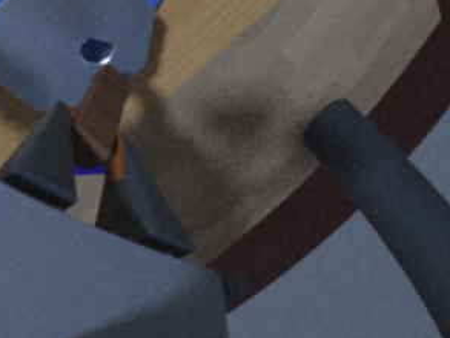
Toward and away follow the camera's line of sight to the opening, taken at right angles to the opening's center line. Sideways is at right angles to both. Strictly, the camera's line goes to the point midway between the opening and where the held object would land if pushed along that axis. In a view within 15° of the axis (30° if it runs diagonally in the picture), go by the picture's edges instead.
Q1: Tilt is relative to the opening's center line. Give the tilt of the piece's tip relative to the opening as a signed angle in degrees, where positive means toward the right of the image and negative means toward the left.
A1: +17°
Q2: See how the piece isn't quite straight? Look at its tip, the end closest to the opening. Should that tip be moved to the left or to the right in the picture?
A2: Left
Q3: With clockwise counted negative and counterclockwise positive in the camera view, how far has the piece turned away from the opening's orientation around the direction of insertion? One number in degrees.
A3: -13°
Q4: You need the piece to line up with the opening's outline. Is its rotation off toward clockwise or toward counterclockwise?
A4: It's off toward clockwise.
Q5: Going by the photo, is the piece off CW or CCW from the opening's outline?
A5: It's off 13° CW.
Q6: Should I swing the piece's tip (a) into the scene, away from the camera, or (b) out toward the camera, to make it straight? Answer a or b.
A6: b
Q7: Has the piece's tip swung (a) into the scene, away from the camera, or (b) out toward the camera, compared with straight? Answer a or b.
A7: a
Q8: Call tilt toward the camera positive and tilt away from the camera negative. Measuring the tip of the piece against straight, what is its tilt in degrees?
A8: -26°
